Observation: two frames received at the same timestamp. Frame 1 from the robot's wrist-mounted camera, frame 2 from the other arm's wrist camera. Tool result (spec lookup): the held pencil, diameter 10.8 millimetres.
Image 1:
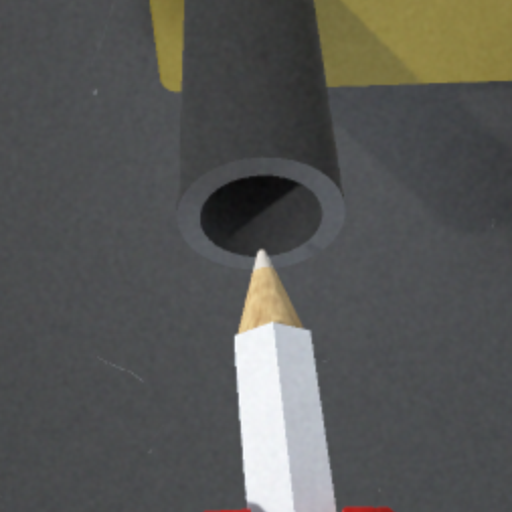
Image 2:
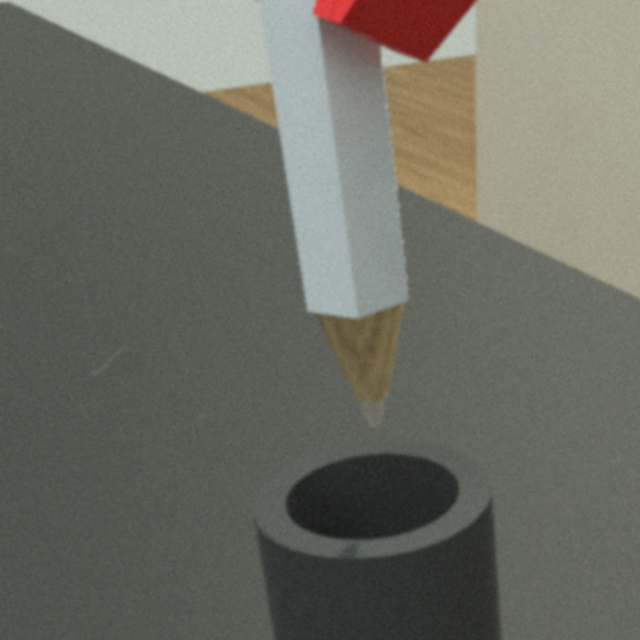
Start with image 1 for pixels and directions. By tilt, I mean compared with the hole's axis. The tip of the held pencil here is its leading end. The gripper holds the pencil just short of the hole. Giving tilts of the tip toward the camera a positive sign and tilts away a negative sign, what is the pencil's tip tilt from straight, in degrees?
+3°
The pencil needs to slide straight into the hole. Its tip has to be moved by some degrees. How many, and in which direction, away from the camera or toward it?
3 degrees, away from the camera.
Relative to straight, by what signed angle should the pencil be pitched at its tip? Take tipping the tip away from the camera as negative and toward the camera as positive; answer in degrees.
-3°
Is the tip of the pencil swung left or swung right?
It's swung left.
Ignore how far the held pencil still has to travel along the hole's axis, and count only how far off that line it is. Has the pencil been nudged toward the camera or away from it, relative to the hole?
Toward it
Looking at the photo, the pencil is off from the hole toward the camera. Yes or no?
Yes
